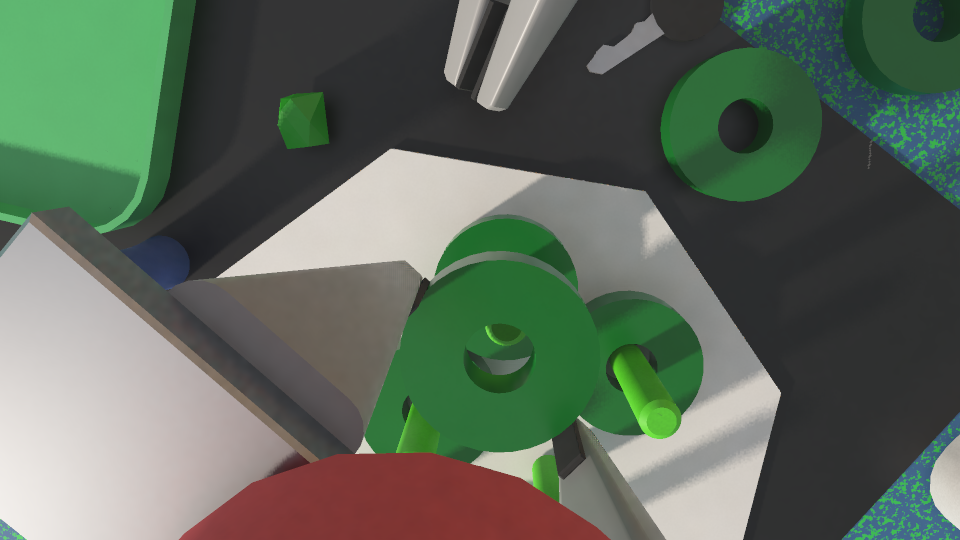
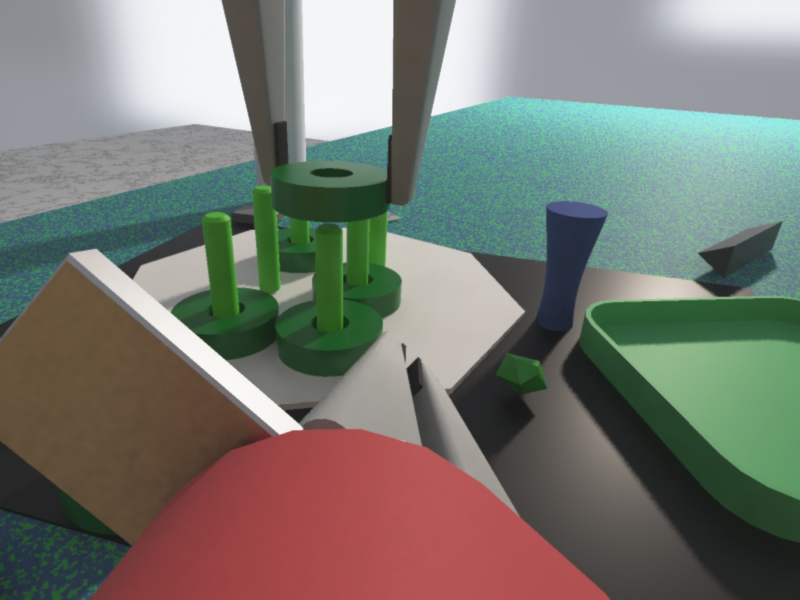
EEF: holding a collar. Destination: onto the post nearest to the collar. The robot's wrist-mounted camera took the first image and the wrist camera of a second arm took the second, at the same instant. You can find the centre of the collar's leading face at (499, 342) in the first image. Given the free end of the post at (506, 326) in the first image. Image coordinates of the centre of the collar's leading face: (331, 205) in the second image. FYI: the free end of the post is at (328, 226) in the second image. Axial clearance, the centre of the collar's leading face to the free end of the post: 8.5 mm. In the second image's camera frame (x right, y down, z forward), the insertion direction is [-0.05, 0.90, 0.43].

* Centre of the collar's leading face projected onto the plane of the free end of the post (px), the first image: (499, 333)
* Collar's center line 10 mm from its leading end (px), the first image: (499, 354)
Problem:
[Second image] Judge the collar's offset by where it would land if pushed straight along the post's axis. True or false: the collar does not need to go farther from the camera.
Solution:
True
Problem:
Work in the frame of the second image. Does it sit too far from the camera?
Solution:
Yes.
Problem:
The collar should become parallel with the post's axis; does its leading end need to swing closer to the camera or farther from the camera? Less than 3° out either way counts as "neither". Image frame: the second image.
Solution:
neither
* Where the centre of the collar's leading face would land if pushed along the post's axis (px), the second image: (332, 224)
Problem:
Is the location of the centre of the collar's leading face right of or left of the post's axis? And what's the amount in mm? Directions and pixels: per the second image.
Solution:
1.3 mm right
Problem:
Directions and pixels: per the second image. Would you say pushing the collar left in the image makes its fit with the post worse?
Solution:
No
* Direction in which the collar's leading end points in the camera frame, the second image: [-0.04, 0.90, 0.43]
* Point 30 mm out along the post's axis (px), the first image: (507, 361)
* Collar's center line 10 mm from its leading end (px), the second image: (331, 181)
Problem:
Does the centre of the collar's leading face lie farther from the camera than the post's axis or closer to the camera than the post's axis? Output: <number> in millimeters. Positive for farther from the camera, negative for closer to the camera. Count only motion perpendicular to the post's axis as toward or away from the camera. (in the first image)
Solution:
2.0
